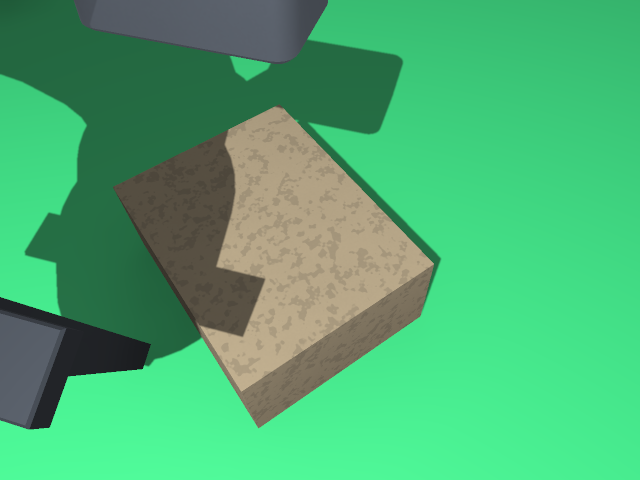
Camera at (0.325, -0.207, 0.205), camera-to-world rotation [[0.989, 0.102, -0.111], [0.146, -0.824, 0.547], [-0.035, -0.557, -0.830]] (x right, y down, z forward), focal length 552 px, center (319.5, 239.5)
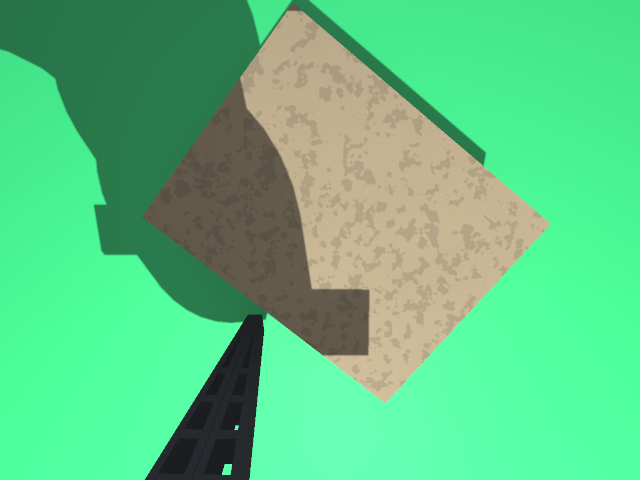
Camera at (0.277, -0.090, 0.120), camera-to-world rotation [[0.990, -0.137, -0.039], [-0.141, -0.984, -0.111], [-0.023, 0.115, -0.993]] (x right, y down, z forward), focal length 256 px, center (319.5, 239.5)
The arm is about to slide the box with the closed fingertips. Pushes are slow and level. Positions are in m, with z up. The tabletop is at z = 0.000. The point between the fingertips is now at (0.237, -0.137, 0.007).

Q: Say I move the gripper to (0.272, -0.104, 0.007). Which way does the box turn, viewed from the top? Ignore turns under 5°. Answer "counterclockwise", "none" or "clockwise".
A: none

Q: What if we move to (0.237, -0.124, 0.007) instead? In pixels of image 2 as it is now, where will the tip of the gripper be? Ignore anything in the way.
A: (251, 296)

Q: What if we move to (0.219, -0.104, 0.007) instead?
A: (205, 259)
